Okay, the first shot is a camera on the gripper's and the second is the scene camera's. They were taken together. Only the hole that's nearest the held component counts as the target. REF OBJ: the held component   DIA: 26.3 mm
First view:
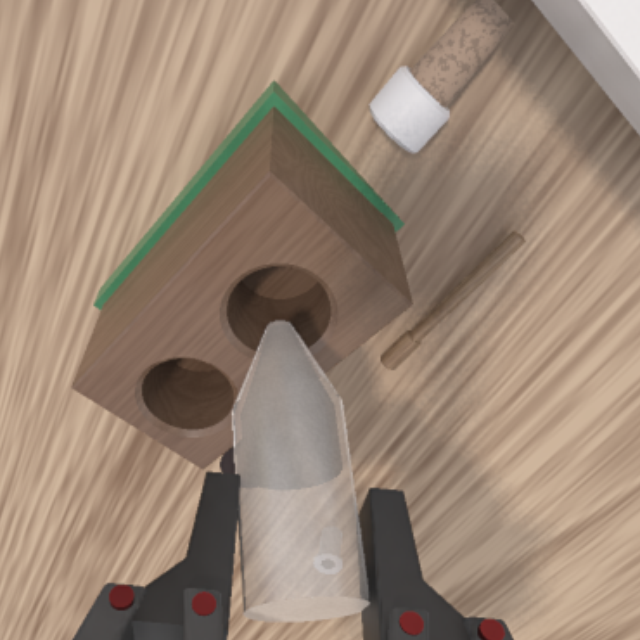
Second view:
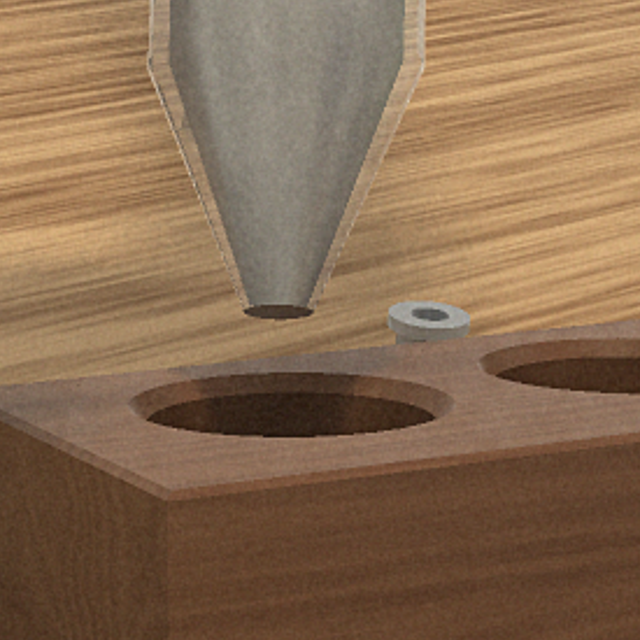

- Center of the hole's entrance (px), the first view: x=278, y=317
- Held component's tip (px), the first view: x=279, y=328
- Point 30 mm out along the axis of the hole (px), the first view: x=276, y=388
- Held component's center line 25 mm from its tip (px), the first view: x=287, y=415
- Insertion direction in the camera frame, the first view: [0.05, -0.69, 0.72]
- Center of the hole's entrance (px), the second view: x=290, y=402
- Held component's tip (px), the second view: x=278, y=312
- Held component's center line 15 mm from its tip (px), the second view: x=282, y=157
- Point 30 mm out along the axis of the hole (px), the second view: x=291, y=86
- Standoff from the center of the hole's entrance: 0.0092 m
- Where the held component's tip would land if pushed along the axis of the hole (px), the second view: x=278, y=407
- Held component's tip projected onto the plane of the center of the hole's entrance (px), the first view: x=279, y=308
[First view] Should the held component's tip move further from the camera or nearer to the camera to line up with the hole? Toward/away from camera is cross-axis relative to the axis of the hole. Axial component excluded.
Further
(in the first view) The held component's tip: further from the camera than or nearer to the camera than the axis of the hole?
Nearer
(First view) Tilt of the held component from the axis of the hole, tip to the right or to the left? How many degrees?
6 degrees left
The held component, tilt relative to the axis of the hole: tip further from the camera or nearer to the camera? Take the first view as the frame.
Nearer
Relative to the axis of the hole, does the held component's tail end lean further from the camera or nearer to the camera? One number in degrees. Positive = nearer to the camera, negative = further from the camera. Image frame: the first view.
-21
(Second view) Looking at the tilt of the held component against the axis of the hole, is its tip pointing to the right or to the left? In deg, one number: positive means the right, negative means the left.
-1
